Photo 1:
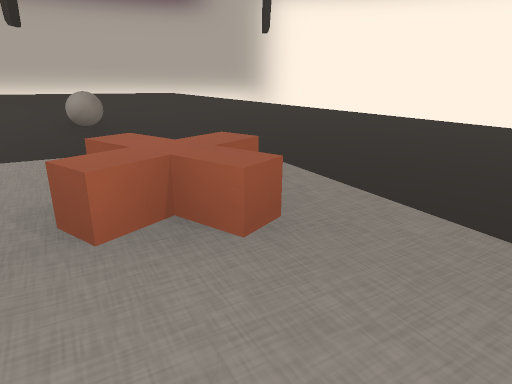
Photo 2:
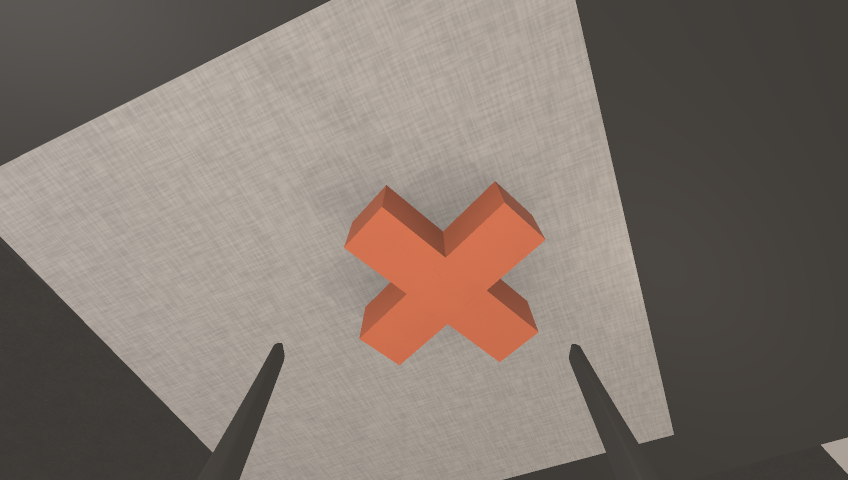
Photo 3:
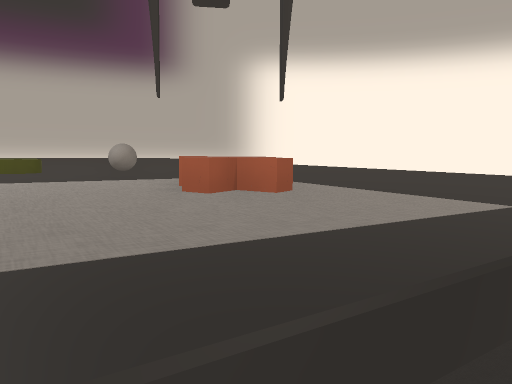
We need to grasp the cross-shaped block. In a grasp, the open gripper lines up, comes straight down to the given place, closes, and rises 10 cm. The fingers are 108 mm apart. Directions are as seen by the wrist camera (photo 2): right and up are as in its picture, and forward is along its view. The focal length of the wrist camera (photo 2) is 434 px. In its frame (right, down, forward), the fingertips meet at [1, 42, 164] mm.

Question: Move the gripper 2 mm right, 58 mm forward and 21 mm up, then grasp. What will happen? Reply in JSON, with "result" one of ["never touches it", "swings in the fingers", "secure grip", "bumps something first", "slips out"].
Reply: {"result": "secure grip"}
